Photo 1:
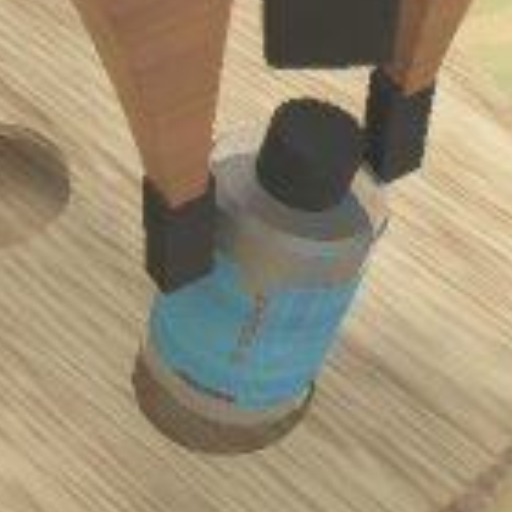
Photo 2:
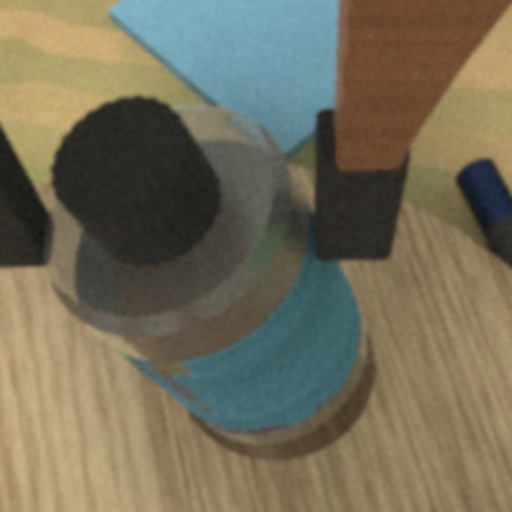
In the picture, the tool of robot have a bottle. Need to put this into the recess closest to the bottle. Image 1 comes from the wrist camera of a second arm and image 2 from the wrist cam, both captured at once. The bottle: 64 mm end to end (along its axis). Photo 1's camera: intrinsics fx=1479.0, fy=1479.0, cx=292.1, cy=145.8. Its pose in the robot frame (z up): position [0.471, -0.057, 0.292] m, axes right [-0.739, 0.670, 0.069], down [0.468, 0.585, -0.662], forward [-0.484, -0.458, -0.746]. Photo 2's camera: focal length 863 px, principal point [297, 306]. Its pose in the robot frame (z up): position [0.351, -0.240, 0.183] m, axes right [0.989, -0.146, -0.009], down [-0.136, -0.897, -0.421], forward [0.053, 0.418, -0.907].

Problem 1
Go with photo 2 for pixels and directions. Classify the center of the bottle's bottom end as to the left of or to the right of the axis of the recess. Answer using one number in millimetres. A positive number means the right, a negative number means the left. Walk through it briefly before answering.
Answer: Lower end at [274, 352], recess at [276, 363]
Gap along the axis ≈ 5.4 mm
Pushed straight in, it lands at [275, 363]
Its miss has a component of 0.7 px to the left
Scale that way ≈ 5.22 px/mm
Offset = 0.7 / 5.22 = 0.1 mm
Answer: -0.1

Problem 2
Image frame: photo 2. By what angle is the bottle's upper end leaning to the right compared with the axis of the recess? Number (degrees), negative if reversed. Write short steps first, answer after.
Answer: Lower end at [274, 352]
50 mm back along its center line: [165, 216]
If it were straight, that would be at [262, 213]
The difference has a component of 97.7 px to the left
At about 7.44 px/mm, that's 97.7 / 7.44 = 13.1 mm
Its upper end leans asin(13.1 / 50) = 15° that way, so its lower end points to the right
Answer: -15

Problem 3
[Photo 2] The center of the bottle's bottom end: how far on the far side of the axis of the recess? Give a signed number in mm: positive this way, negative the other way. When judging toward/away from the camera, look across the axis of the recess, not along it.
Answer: 0.0

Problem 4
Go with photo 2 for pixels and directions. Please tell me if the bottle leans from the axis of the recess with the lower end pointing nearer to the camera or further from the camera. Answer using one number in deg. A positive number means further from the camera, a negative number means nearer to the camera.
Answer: -2

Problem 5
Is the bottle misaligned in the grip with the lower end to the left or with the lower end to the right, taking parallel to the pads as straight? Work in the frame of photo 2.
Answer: Right

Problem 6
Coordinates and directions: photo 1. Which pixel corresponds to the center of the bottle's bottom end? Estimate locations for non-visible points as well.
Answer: [225, 360]

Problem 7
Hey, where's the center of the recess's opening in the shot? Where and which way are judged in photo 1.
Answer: [224, 374]

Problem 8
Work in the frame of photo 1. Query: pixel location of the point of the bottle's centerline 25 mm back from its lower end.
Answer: [259, 278]

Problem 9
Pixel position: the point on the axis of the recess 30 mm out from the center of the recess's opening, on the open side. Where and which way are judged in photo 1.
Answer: [229, 290]

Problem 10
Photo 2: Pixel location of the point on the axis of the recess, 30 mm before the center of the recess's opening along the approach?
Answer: [270, 295]

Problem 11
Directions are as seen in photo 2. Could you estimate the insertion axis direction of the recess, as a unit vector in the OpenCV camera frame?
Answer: [0.01, 0.42, 0.91]

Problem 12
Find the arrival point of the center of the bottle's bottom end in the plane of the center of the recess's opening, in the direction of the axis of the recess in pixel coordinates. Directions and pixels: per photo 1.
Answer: [224, 374]
